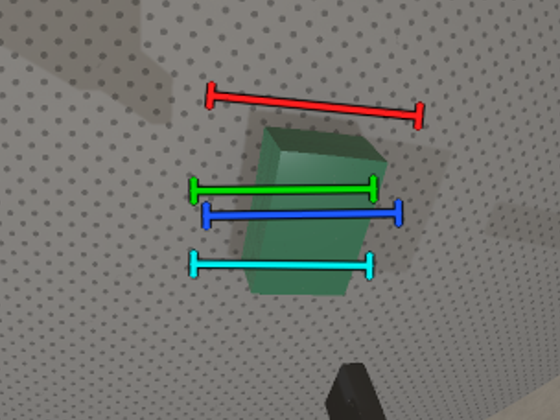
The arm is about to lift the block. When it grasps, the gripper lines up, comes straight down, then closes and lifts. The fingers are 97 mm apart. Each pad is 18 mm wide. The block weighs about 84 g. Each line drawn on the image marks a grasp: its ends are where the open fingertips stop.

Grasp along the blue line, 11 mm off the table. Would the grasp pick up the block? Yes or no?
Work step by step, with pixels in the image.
Open fingertips: (206, 215) and (398, 213)
Way in: clear.
The fingers overlap it by 16 mm from their tips.
Width at the pads: 49 mm
Once gripped, the pads press on it about 5° from head-on.
Weight: about 84 g
Center of mass: (309, 215), 0 mm horizontally from the middle of where it's gripped
The pads can hold that.
Answer: Yes
